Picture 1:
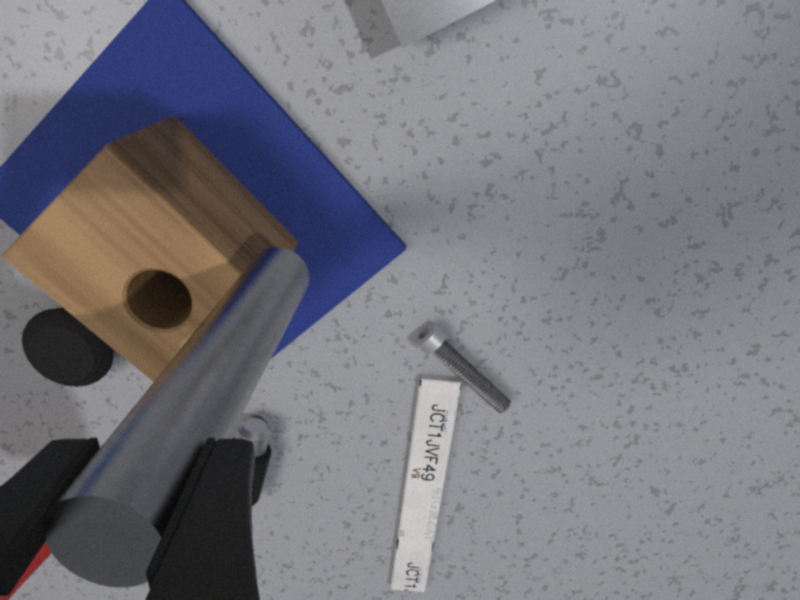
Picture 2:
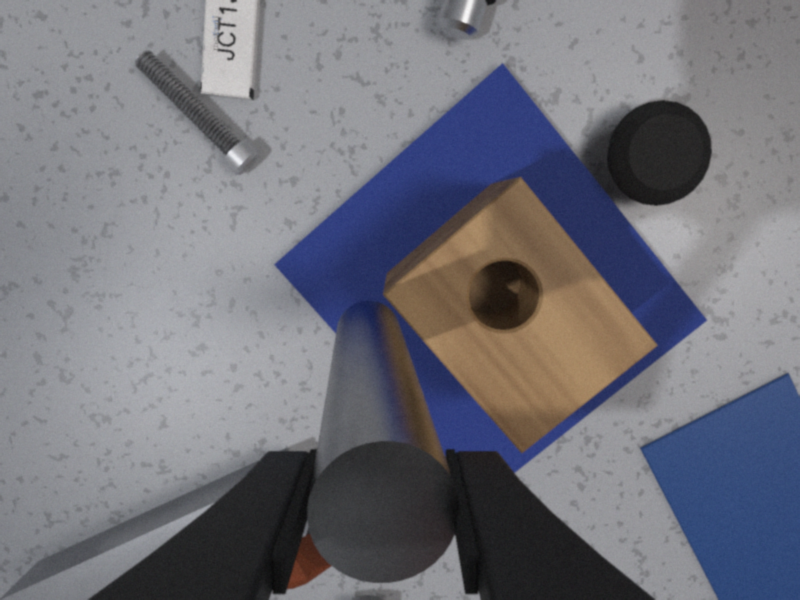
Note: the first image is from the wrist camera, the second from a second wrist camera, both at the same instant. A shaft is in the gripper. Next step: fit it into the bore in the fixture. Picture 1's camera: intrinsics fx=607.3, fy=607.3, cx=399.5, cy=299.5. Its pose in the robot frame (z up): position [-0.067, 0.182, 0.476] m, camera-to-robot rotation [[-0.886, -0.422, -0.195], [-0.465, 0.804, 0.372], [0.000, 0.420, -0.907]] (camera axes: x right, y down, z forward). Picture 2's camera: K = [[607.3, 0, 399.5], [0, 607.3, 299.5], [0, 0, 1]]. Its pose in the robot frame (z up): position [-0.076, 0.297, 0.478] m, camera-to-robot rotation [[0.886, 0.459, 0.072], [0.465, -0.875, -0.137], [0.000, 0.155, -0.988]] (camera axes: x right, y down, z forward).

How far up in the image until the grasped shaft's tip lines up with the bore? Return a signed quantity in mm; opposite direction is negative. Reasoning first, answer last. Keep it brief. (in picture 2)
Leading end at [368, 331], bore at [504, 295]
Gap along the axis ≈ 3.0 mm
Pushed straight in, it lands at [368, 329]
Its miss has a component of 33.7 px down in the image
Scale that way ≈ 3.4 px/mm
Offset = 33.7 / 3.4 = 9.9 mm
=> 9.9
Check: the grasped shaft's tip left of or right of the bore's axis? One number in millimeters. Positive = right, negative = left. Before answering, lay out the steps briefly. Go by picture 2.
Leading end at [368, 331], bore at [504, 295]
Gap along the axis ≈ 3.0 mm
Pushed straight in, it lands at [368, 329]
Its miss has a component of 135.3 px left
Scale that way ≈ 3.46 px/mm
Offset = 135.3 / 3.46 = 39.1 mm
=> -39.1
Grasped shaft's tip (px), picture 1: [279, 275]
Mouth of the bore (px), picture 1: [158, 301]
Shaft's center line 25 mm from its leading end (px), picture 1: [255, 311]
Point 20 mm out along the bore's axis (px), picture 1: [132, 331]
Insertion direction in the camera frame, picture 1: [0.00, -0.42, 0.91]
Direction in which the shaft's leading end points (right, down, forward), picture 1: [0.07, -0.42, 0.91]
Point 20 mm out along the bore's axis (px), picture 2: [517, 307]
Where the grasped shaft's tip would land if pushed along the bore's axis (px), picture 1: [281, 271]
